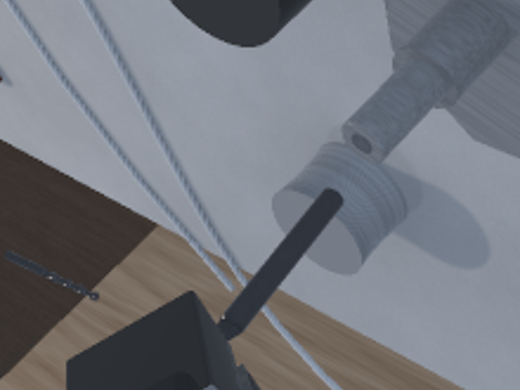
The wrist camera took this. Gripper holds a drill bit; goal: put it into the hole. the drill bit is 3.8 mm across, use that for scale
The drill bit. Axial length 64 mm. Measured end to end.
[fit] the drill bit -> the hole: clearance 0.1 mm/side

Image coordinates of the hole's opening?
(361, 143)
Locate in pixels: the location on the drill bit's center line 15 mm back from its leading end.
(282, 261)
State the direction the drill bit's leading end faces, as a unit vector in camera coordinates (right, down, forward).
[0.62, -0.60, 0.50]
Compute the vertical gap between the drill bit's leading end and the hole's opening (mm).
11.2
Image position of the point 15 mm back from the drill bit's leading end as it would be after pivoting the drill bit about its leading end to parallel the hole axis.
(273, 260)
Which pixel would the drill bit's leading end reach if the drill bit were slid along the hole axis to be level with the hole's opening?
(378, 149)
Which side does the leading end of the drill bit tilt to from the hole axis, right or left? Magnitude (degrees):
4 degrees left
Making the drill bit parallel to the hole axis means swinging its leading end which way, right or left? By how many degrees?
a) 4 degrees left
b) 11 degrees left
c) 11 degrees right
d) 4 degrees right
d
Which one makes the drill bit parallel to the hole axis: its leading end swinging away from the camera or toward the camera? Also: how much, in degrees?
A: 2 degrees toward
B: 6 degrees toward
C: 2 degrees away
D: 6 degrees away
B
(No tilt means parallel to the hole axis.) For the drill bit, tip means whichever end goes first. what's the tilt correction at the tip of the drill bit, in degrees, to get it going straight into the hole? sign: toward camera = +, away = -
+6°
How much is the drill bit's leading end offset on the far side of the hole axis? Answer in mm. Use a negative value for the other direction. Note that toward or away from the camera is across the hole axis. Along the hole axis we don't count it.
-1.9
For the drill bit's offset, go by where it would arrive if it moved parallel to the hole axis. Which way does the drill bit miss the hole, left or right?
right
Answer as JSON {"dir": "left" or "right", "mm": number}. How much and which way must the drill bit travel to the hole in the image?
{"dir": "left", "mm": 2.5}
